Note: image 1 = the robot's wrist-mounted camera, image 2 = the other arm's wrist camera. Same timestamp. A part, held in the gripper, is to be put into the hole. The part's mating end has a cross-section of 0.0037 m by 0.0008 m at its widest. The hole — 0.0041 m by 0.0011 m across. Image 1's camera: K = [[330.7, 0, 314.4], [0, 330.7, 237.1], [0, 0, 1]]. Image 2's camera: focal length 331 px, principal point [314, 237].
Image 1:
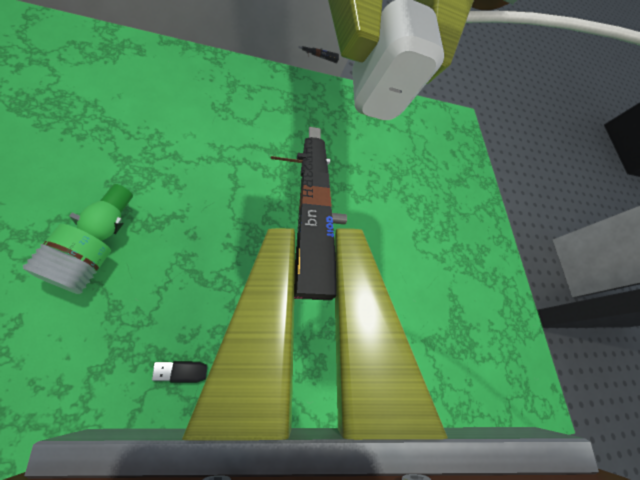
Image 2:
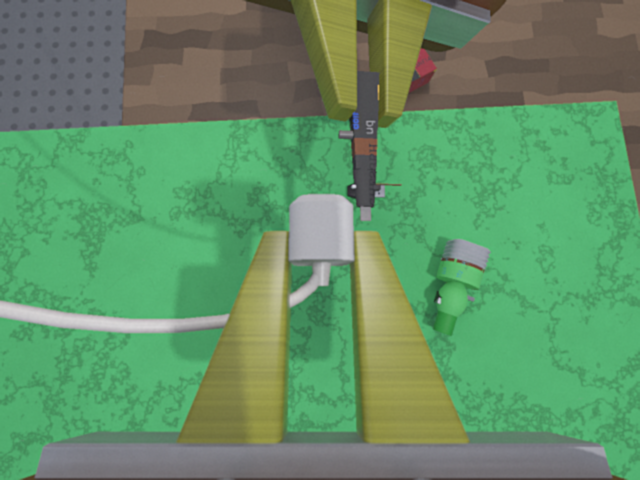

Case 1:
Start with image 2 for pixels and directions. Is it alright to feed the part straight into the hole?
Not yet. Turn the part 6.8° clockwise, as seen from its tail end. Shift the part 13.7 mm left and 23.1 mm toward the camera. Then guide it straight in.
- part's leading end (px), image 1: [314, 128]
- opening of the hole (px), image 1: [395, 90]
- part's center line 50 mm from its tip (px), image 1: [314, 281]
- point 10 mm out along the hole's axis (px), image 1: [398, 118]
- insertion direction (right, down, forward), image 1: [0.00, -0.92, 0.38]
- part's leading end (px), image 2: [365, 220]
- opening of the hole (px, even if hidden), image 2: [321, 206]
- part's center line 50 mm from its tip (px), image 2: [362, 87]
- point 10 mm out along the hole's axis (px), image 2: [321, 171]
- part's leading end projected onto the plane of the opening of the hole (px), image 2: [365, 221]
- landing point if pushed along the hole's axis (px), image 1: [314, 128]

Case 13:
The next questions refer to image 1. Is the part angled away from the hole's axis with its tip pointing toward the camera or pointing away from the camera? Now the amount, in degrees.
0.0°
